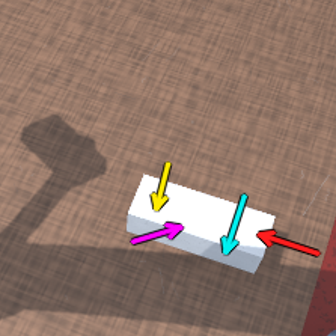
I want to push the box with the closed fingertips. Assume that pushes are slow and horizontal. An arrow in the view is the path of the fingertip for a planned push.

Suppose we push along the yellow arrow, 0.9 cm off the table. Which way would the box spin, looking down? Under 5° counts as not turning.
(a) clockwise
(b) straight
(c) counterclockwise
c
